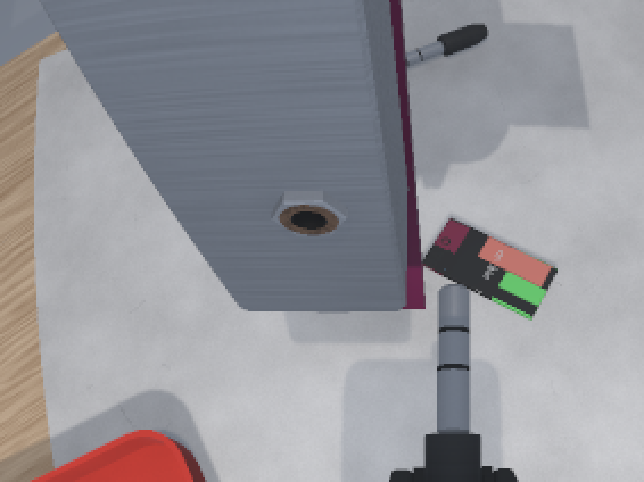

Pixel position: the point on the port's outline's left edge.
(290, 219)
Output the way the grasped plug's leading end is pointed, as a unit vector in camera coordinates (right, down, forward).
[0.02, -0.91, 0.42]
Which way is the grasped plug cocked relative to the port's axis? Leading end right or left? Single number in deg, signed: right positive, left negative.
1
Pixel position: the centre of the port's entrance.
(308, 220)
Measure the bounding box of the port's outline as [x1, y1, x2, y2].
[290, 211, 327, 229]
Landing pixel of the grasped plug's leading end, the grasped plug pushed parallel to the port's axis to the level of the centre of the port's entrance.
(453, 270)
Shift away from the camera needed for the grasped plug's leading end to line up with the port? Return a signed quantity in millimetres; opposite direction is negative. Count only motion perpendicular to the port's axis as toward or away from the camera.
-18.7
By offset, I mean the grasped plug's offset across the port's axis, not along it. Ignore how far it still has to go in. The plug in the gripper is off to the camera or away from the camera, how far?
Away from the camera, 18.7 mm.
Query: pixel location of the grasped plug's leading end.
(454, 287)
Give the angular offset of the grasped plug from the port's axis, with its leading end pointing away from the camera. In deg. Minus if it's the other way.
-5
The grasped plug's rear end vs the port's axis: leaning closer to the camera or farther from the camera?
Farther
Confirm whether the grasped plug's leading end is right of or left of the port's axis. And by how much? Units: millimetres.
Right, 28.0 mm
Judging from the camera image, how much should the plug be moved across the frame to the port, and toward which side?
28.0 mm toward the left
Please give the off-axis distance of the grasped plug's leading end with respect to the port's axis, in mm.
33.7 mm
